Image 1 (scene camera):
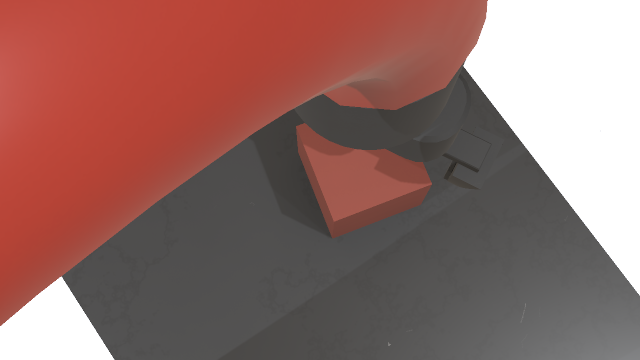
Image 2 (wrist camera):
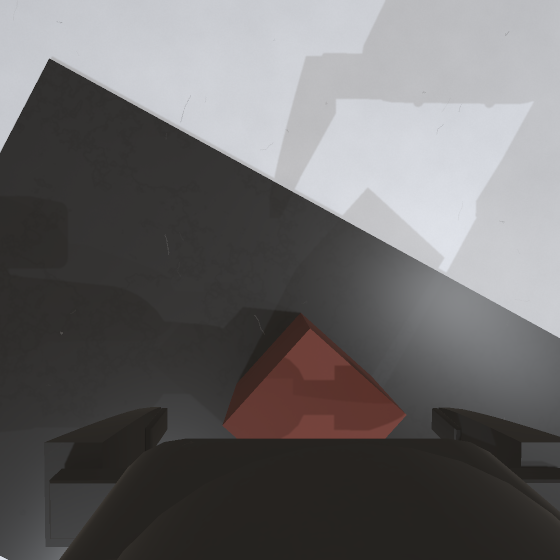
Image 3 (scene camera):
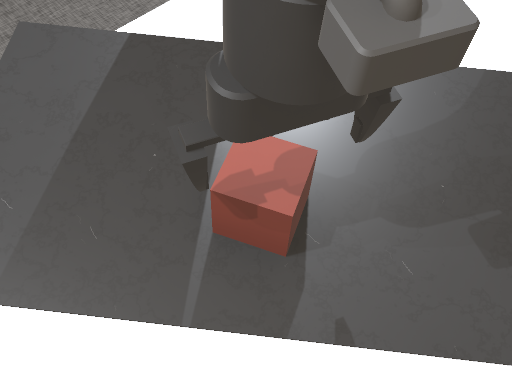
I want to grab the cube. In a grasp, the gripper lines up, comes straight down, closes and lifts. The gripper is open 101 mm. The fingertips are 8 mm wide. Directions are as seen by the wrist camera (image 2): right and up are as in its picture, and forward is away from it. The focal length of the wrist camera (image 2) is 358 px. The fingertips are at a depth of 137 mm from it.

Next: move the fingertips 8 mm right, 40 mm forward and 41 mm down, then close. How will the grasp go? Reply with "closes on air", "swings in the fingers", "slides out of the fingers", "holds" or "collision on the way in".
slides out of the fingers

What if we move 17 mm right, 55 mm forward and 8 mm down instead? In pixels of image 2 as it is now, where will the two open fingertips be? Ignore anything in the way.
(231, 393) and (419, 394)
